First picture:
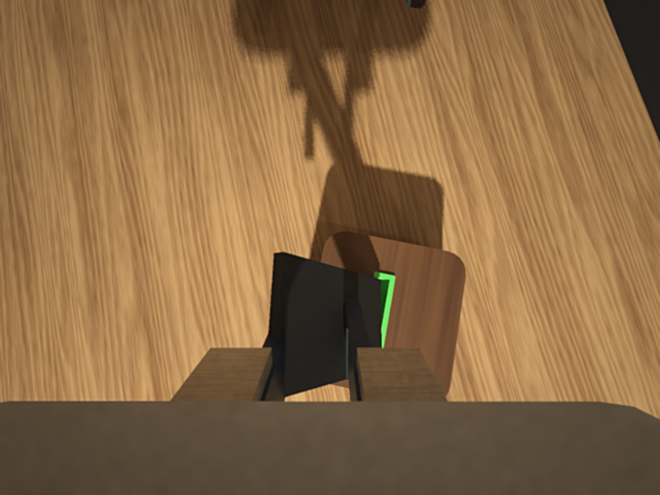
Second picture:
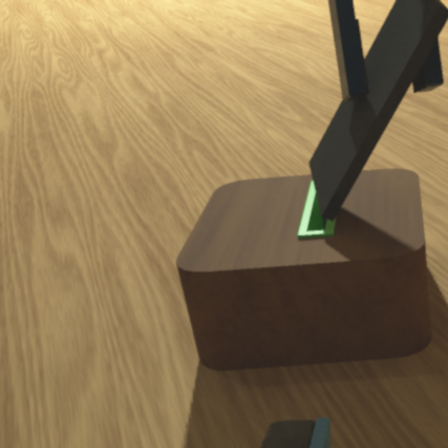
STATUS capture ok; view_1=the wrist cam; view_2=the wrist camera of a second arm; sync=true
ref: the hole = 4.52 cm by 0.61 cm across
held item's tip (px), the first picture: x=377, y=322
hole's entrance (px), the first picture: x=376, y=321
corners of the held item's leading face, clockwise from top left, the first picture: x=373, y=279, x=381, y=279, x=382, y=369, x=374, y=368
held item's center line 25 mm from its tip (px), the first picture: x=353, y=322
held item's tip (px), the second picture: x=319, y=190
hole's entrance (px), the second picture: x=321, y=204
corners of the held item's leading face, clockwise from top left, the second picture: x=308, y=162, x=318, y=167, x=332, y=221, x=320, y=216
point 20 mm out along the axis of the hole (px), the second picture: x=313, y=149
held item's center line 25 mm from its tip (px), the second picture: x=354, y=128
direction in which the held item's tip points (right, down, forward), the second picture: [-0.50, 0.78, 0.37]
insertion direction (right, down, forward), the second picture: [0.07, 0.88, 0.47]
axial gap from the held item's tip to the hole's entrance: 5 mm
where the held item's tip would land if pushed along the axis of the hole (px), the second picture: x=321, y=204
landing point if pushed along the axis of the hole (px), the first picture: x=376, y=321
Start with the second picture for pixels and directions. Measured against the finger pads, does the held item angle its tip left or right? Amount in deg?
33° left
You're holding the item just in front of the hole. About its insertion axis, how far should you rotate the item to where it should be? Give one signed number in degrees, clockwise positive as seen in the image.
+11°
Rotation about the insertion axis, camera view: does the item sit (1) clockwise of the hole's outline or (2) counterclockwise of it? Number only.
2
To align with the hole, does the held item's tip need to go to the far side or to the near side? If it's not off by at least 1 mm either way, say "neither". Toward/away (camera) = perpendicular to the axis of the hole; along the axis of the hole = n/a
neither
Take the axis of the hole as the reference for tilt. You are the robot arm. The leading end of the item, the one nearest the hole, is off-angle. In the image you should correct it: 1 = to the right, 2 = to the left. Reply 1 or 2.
1
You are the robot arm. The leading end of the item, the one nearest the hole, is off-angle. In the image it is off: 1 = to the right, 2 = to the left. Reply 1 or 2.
2
